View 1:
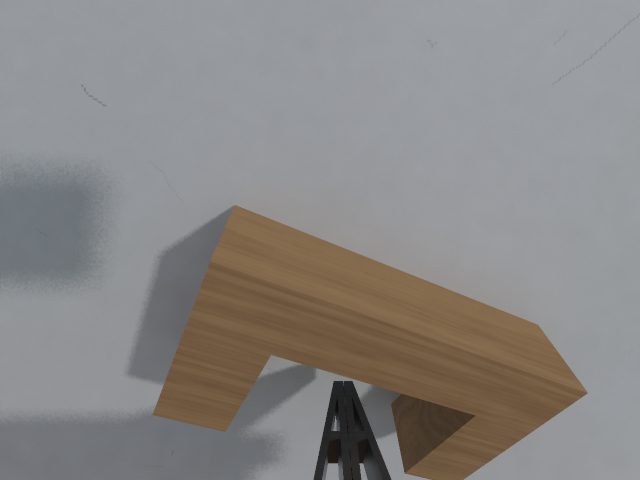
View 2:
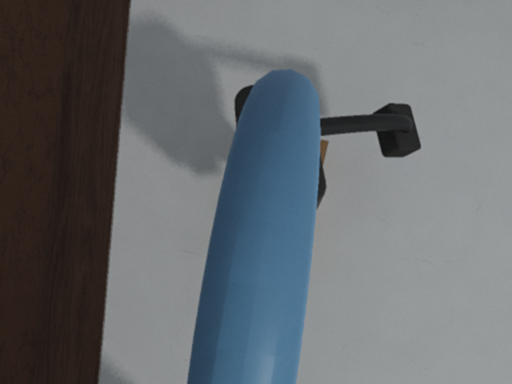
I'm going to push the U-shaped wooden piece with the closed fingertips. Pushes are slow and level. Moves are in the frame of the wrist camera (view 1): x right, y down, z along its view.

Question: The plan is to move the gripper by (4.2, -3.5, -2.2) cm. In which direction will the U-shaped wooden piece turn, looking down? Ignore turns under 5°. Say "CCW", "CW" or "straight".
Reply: CCW

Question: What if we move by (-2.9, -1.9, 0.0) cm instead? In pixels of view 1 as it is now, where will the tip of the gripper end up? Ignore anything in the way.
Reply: (254, 331)
